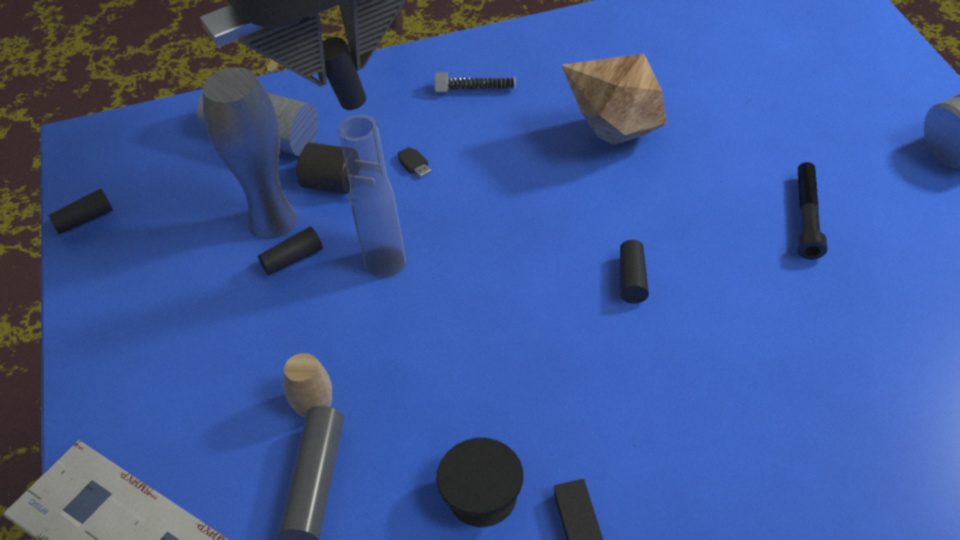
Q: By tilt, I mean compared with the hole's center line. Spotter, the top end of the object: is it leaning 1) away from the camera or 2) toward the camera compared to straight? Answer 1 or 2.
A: 2

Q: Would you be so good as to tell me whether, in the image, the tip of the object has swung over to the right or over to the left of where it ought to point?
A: It has swung 9.1° over to the right.
